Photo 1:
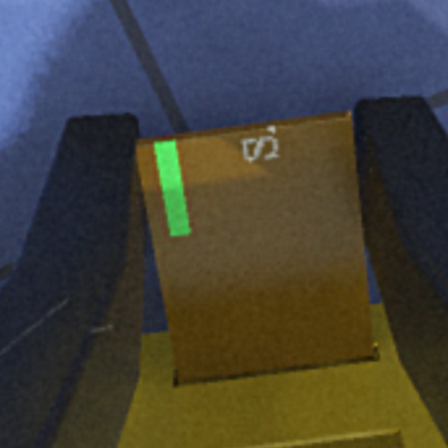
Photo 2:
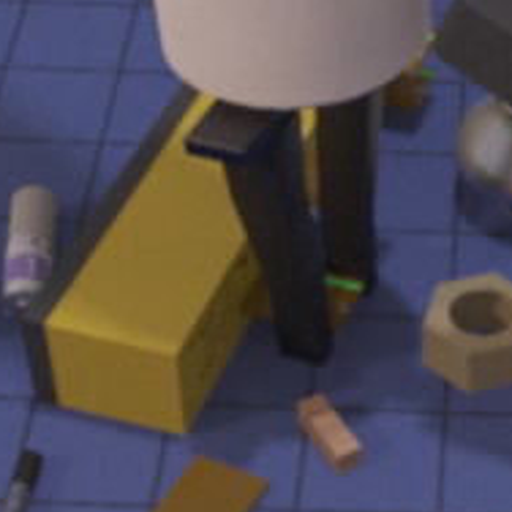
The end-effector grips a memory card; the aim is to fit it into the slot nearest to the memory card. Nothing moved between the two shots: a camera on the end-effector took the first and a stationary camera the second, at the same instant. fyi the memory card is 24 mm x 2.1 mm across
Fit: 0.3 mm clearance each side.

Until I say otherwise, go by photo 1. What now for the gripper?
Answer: It's lined up and straight, so slide it straight in.
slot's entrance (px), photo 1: x=275, y=365
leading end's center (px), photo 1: x=275, y=364
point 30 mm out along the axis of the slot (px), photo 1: x=245, y=145
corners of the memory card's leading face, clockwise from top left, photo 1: x=178, y=371, x=371, y=346, x=374, y=356, x=178, y=382
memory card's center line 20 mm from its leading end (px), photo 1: x=255, y=222
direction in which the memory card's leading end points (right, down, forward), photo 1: [0.13, 0.91, 0.39]
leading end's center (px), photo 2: x=255, y=286
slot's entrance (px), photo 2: x=254, y=286
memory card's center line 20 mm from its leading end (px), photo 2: x=315, y=300
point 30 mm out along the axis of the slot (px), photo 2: x=345, y=307
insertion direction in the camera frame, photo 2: [-0.96, -0.22, 0.19]
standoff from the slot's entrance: 0.2 mm
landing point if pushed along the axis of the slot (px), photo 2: x=254, y=286
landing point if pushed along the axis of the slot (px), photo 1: x=275, y=365
